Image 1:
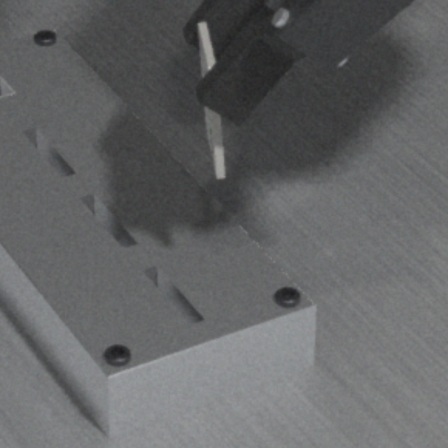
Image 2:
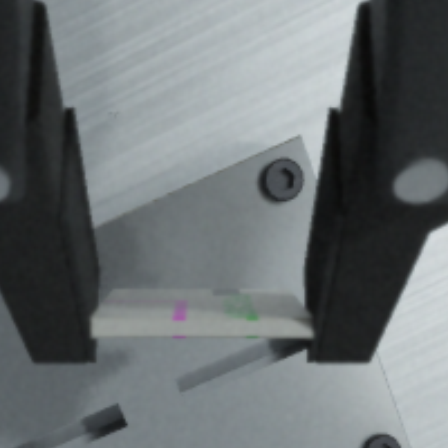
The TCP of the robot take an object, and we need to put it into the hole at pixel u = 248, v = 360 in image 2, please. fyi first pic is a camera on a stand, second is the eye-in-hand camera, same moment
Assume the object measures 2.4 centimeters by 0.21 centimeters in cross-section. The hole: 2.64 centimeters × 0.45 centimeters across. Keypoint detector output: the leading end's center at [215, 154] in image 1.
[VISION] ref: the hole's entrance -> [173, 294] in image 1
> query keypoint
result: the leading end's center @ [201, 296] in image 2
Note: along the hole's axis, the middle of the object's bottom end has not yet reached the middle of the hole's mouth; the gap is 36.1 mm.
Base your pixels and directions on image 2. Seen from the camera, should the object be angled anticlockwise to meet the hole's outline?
Yes
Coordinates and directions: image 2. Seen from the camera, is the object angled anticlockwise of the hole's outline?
No
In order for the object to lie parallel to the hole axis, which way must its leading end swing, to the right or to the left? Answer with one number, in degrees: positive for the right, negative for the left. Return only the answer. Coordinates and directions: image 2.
-4
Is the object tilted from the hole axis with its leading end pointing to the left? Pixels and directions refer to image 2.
no
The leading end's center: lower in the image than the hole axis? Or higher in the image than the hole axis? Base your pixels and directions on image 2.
higher
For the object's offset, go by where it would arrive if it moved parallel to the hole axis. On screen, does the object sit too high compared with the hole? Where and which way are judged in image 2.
Yes
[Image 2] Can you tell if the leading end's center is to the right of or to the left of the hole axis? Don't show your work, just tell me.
left
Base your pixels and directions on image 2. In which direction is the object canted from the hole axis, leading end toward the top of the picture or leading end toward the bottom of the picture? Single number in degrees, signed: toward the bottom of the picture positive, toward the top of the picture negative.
-4
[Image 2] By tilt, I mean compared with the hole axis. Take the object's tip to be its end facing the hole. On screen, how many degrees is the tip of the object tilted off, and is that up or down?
4°, up
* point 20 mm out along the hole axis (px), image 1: [173, 233]
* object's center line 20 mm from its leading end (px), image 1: [210, 86]
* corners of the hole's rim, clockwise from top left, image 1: [142, 270], [157, 265], [205, 319], [189, 325]
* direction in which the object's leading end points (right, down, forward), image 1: [0.06, 0.83, 0.55]
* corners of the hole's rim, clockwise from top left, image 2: [174, 378], [313, 318], [322, 342], [184, 401]
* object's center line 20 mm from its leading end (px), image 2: [201, 314]
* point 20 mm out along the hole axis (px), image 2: [262, 372]
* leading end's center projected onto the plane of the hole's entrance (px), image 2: [187, 288]
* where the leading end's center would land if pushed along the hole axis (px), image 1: [214, 267]
